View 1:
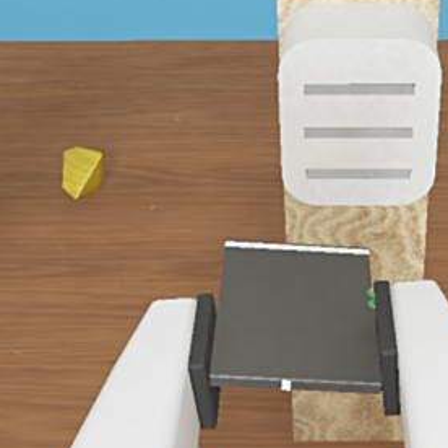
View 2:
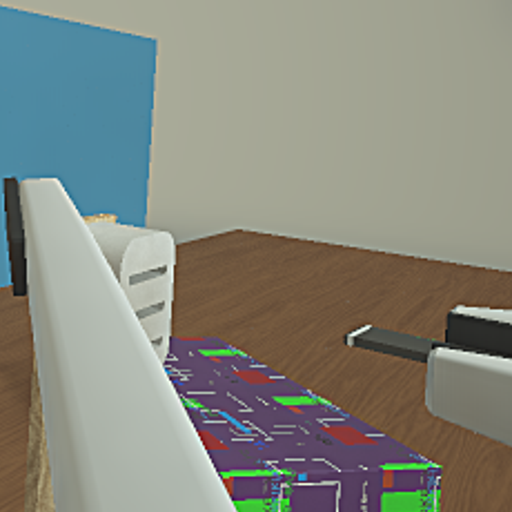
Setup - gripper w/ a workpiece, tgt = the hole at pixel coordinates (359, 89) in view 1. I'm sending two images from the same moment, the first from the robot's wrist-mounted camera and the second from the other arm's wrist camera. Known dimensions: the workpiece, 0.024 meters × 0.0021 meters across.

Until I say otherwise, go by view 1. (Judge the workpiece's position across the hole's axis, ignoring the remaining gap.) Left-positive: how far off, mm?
11.6 mm
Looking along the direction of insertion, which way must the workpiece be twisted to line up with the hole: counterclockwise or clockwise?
counterclockwise
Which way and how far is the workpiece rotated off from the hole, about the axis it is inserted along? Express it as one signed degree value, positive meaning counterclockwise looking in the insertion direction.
-5°
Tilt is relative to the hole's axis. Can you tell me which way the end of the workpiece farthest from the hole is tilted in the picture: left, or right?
Right
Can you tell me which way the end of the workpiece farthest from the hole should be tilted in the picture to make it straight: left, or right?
Left
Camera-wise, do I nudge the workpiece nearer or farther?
nearer
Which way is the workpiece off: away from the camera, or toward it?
away
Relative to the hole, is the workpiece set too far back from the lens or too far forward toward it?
Too far back from the lens, 1.4 mm.
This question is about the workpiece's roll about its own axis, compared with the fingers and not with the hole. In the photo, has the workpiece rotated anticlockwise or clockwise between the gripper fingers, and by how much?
It has rotated 9° clockwise between the fingers.
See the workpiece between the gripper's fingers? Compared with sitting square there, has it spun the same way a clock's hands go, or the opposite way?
It has spun the same way as a clock's hands, by 9°.
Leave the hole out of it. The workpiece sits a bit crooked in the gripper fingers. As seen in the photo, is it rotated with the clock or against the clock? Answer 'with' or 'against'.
with
